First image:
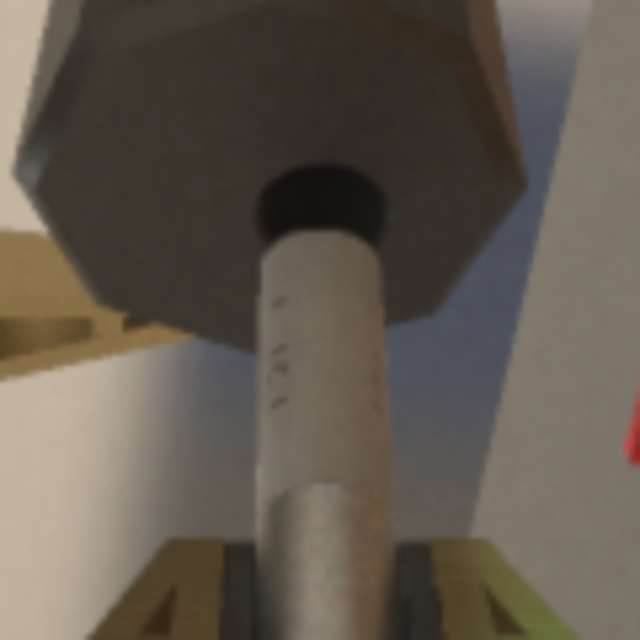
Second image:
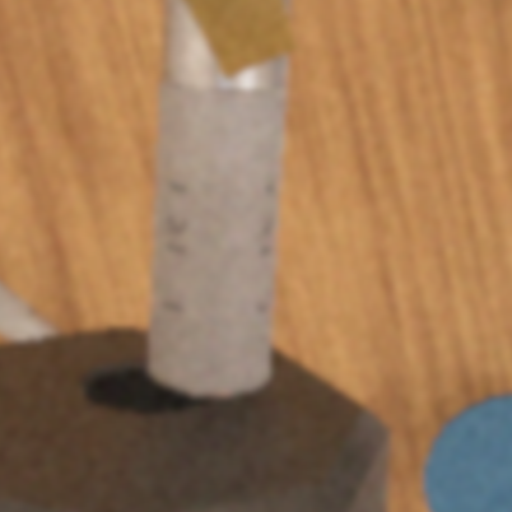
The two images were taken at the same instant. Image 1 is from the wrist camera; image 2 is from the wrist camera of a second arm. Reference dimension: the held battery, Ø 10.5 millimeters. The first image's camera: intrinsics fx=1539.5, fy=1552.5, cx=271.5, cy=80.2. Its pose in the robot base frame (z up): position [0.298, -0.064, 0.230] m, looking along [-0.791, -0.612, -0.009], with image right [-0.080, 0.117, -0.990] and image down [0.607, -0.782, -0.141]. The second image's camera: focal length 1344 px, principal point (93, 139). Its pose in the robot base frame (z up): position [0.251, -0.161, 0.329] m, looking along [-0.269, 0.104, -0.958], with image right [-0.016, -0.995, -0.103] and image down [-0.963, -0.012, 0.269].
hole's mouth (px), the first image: (323, 216)
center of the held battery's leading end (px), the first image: (320, 269)
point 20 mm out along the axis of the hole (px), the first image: (326, 397)
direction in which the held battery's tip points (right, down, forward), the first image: [0.01, -0.65, 0.76]
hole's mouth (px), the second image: (146, 385)
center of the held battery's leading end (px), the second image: (208, 374)
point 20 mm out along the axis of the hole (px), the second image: (146, 160)
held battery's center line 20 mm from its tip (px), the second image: (219, 148)
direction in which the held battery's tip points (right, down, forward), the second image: [-0.03, 0.98, 0.20]
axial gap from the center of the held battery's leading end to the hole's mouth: 1.0 mm
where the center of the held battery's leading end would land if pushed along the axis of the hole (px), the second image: (208, 385)
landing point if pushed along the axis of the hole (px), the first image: (320, 260)
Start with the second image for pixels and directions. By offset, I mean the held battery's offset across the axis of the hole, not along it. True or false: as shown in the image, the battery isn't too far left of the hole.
True
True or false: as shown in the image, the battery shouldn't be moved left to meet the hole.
False
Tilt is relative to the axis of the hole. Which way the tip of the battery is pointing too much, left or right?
It points too much to the left.
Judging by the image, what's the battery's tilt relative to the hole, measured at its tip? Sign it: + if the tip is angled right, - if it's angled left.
-2°
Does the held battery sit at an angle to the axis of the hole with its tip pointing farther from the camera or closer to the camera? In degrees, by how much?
closer, 1°
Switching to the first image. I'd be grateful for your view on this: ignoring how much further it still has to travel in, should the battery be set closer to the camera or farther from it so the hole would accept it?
closer
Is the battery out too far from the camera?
Yes
